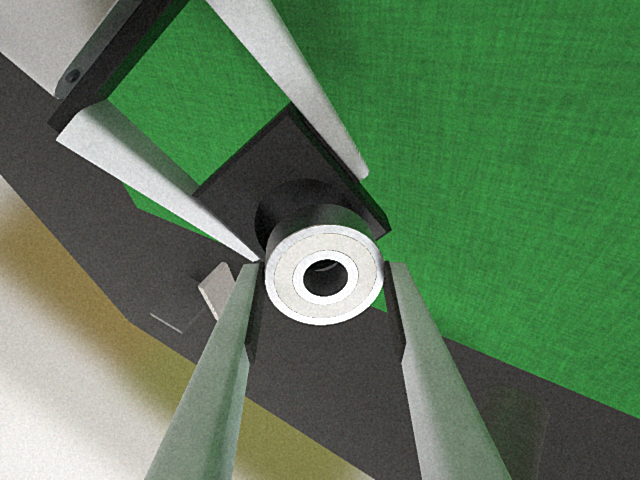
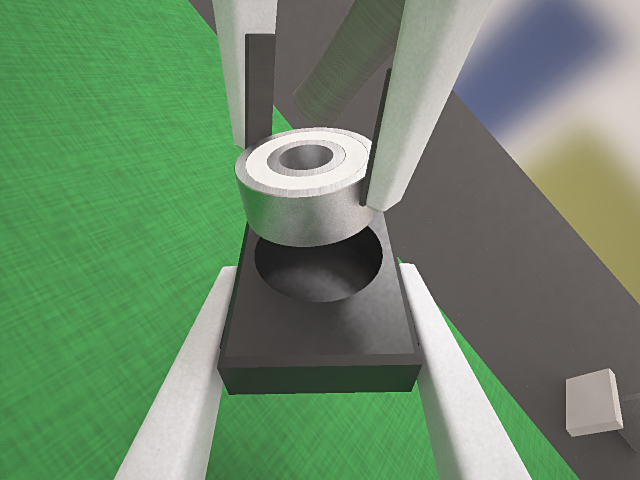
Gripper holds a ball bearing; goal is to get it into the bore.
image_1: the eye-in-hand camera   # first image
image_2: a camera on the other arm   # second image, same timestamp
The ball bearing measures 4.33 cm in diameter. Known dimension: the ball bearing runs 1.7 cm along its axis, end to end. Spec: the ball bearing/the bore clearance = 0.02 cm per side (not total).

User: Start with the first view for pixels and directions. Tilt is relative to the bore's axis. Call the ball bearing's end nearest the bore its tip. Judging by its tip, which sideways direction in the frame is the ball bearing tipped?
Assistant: Left
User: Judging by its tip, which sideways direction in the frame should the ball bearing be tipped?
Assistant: Right
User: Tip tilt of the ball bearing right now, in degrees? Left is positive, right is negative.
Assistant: +6°
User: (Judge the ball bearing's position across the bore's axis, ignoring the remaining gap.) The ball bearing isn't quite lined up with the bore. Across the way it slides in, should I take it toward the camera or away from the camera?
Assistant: toward
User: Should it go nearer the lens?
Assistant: Yes
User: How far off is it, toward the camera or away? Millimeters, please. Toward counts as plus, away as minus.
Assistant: -4.2 mm
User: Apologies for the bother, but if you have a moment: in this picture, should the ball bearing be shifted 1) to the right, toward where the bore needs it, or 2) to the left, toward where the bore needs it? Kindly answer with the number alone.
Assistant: 2
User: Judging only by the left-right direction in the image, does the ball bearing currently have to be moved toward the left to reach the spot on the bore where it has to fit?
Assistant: Yes
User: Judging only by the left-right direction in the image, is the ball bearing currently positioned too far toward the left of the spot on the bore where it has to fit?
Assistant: No
